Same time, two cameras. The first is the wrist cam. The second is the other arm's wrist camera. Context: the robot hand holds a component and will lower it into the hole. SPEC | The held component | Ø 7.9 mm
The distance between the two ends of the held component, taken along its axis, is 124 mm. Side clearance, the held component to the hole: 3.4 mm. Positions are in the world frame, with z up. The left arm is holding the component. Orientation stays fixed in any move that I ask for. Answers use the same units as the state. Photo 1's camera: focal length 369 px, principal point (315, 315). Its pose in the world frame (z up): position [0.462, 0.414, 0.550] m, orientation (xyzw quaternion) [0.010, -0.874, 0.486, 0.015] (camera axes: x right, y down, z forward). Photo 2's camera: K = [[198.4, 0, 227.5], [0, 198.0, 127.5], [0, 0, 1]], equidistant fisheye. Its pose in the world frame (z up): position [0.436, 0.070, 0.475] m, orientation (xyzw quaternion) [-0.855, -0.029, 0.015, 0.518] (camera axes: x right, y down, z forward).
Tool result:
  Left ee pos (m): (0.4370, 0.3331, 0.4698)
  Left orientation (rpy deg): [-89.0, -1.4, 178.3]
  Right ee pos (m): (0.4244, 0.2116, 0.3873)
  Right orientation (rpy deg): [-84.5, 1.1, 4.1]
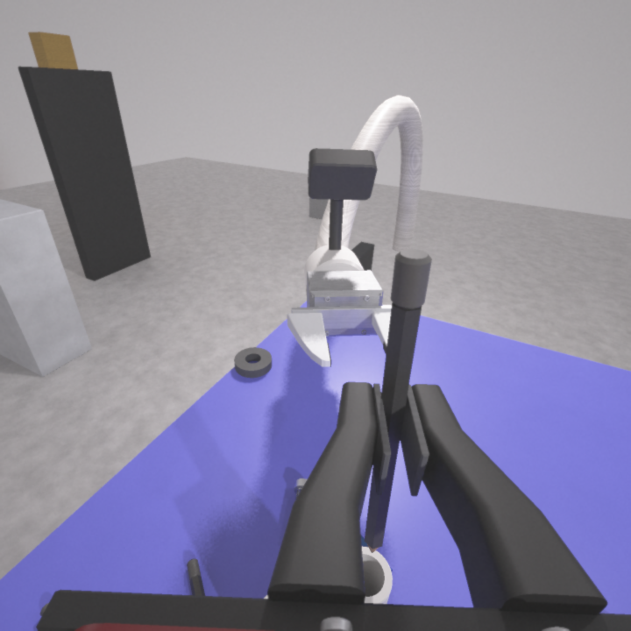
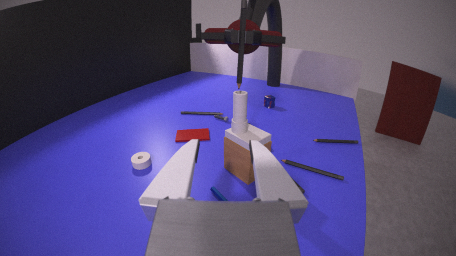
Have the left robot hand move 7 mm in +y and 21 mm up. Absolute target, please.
(0.4370, 0.3401, 0.4908)
